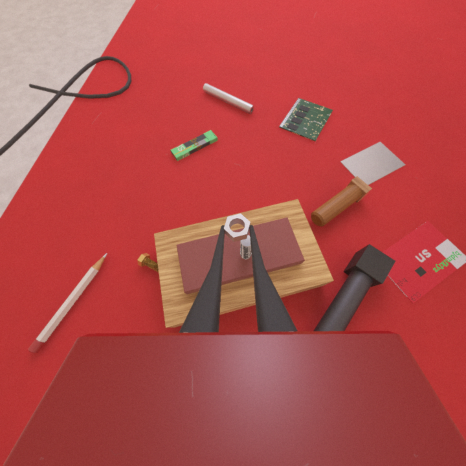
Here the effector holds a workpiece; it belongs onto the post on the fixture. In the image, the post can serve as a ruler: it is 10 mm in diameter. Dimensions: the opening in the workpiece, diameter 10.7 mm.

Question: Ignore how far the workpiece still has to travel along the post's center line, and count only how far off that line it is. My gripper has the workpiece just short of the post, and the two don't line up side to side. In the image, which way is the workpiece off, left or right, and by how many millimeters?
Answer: Left, 7.2 mm
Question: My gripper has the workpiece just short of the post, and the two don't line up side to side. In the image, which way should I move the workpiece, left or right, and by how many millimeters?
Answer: Right, 7.2 mm
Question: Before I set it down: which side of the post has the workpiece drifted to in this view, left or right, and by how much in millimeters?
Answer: Left, 7.2 millimeters
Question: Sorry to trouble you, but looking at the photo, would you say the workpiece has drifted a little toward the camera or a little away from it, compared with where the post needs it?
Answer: away
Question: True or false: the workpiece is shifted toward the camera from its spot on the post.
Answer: False
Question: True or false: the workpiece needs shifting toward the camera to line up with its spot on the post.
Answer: True
